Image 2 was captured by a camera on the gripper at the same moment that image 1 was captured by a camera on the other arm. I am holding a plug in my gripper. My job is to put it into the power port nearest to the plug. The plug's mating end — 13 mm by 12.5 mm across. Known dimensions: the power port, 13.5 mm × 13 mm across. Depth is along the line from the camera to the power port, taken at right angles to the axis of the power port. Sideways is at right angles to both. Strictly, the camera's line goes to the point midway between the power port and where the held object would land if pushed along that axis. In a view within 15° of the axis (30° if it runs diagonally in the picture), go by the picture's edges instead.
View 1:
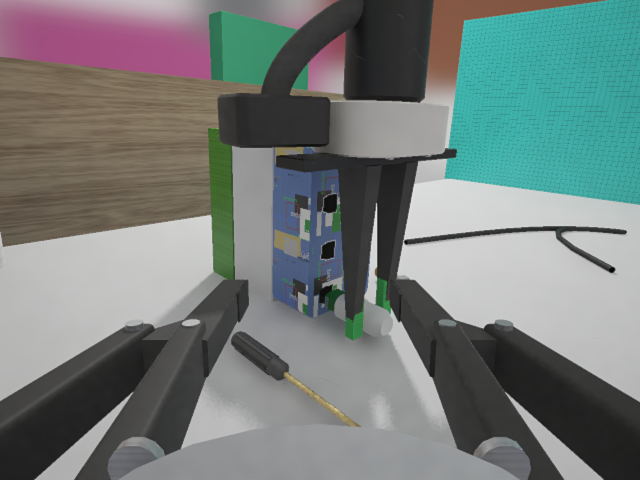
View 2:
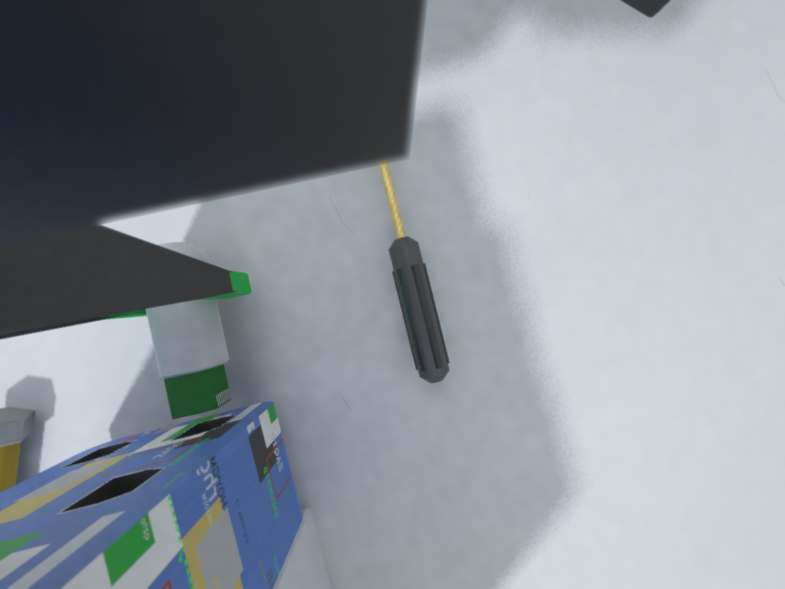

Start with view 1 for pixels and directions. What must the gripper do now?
Swing the plug's back end 2° away from the camera, pivoting on its tip. Shift the plug 1.1 mm up in the image and 0.6 mm toward the camera. Then slide it straight in.
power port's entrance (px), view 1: [325, 294]
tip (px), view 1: [331, 298]
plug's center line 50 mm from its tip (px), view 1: [384, 325]
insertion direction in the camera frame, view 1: [-0.69, -0.23, 0.68]
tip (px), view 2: [204, 408]
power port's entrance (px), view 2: [206, 426]
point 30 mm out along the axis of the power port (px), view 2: [182, 333]
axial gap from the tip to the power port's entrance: 5.4 mm
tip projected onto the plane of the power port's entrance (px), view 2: [209, 424]
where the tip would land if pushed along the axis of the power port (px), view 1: [325, 296]
